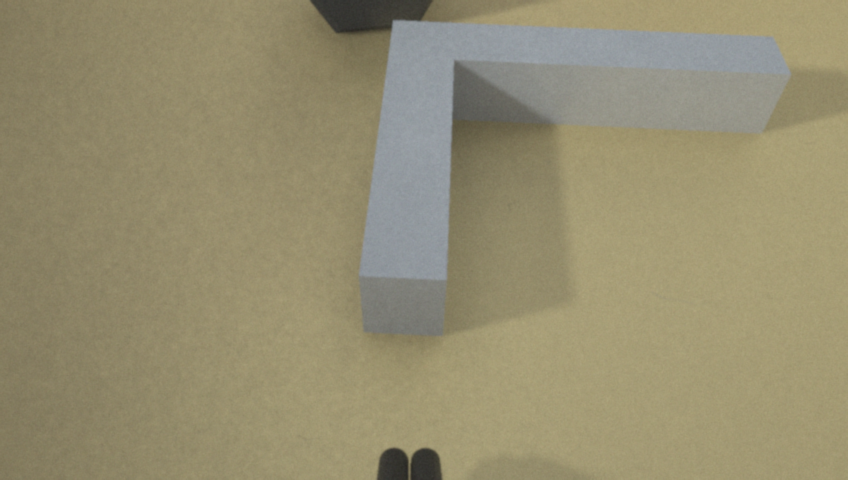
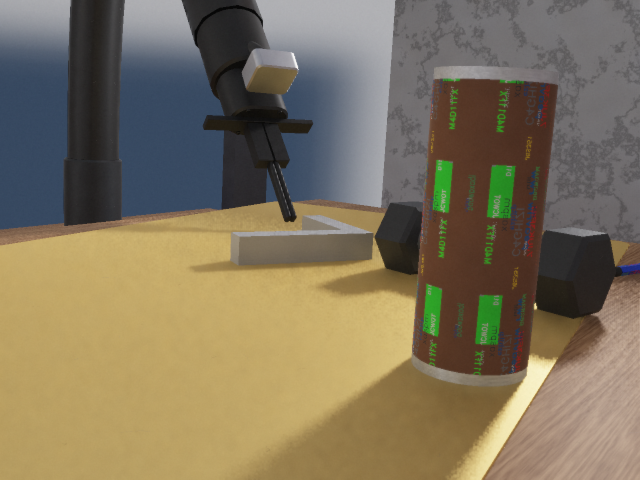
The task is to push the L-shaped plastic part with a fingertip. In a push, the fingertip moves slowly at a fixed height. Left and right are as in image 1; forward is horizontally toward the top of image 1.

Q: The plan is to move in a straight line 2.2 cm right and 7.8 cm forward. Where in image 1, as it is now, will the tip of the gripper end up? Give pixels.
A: [499, 173]

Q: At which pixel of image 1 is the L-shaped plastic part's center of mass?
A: [517, 116]

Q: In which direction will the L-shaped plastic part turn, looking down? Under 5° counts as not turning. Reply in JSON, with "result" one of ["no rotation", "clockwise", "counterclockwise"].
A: {"result": "no rotation"}

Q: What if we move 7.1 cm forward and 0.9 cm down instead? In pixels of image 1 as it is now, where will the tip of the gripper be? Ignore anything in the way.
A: [413, 218]

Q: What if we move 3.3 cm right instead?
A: [588, 472]

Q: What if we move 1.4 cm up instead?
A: [409, 438]
